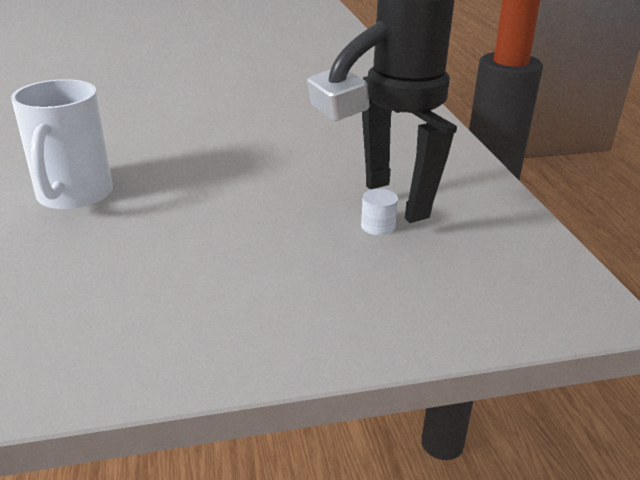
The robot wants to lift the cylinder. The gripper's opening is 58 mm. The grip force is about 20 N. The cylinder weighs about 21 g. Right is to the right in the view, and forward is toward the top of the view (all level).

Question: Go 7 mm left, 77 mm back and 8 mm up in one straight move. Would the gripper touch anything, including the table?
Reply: Yes
